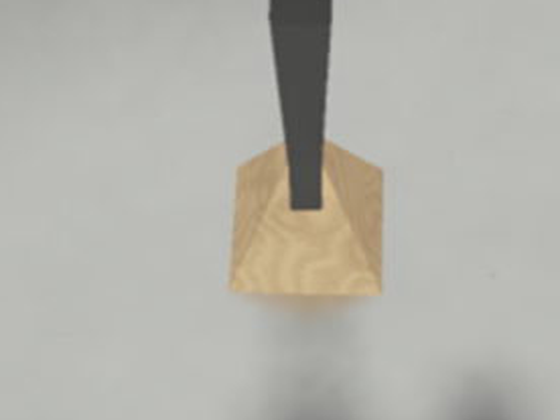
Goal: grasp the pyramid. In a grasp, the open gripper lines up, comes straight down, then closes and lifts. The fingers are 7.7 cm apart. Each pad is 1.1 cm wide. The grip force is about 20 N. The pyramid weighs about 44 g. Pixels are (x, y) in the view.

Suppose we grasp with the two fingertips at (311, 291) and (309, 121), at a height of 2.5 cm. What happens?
It's held firmly, and lifts cleanly.
